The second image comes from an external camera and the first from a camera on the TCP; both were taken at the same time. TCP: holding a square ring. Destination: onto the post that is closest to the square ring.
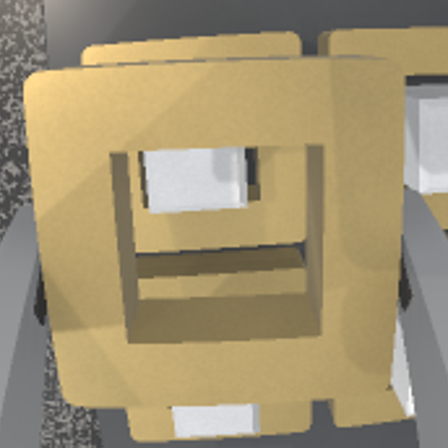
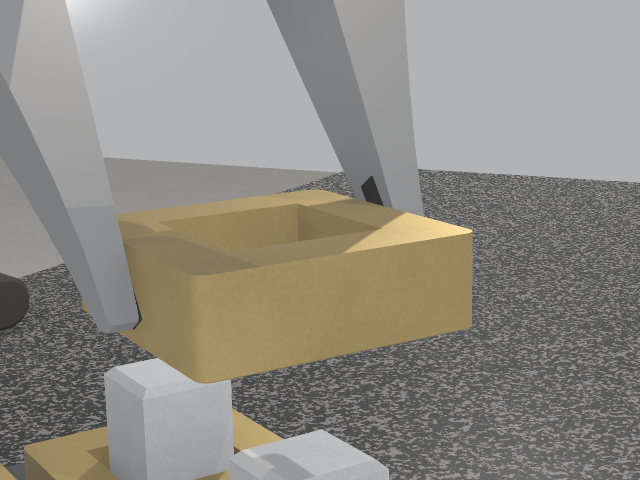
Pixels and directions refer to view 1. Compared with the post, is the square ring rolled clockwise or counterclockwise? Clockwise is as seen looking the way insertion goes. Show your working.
Across its leading end, its midline runs from (66, 221) to (372, 209)
Matched to the post, that would run from (66, 226) to (372, 205)
So it's rolled about 2° clockwise
=> clockwise

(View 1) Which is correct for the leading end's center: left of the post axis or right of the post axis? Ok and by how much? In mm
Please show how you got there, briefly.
Leading end at (219, 216), post at (194, 163)
Gap along the axis ≈ 29.6 mm
Pushed straight on, it lands at (218, 181)
Its miss has a component of 23.2 px right
Scale that way ≈ 4.2 px/mm
Offset = 23.2 / 4.2 = 5.5 mm
=> 5.5 mm right

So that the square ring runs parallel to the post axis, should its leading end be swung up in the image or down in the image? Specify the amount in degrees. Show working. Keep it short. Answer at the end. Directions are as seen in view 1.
Leading end at (219, 216)
10 mm back along its center line: (220, 232)
If it were straight, that would be at (220, 232)
The difference has a component of 0.0 px down in the image
At about 5.42 px/mm, that's 0.0 / 5.42 = 0.0 mm
Its rear end leans asin(0.0 / 10) = 0° that way
=> 0 deg

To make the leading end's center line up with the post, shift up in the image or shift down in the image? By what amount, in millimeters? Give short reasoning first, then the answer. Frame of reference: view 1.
Leading end at (219, 216), post at (194, 163)
Gap along the axis ≈ 29.6 mm
Pushed straight on, it lands at (218, 181)
Its miss has a component of 17.9 px down in the image
Scale that way ≈ 4.11 px/mm
Offset = 17.9 / 4.11 = 4.4 mm
=> 4.4 mm up

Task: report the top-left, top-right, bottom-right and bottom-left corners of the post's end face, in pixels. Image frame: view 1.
(148, 124), (234, 118), (239, 201), (156, 207)

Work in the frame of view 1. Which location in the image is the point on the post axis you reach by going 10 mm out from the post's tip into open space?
(193, 172)

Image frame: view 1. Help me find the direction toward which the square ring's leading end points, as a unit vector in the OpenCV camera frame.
[-0.02, -0.22, 0.98]

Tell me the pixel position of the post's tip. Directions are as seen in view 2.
(307, 454)

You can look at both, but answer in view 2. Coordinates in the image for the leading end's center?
(269, 317)

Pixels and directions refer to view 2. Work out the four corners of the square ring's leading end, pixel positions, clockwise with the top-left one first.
(78, 307), (319, 267), (478, 327), (200, 386)

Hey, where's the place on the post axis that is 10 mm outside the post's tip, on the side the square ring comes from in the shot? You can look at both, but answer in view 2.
(306, 409)

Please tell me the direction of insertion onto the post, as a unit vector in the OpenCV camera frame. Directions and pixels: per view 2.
[0.02, 0.98, 0.22]

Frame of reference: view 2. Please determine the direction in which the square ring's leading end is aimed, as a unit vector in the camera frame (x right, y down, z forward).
[0.02, 0.98, 0.22]

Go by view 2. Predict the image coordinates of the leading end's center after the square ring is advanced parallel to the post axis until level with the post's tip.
(274, 453)

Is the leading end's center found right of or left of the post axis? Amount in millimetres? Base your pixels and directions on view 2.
6.9 mm left

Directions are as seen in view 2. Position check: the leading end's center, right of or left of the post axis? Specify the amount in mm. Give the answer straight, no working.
6.9 mm left
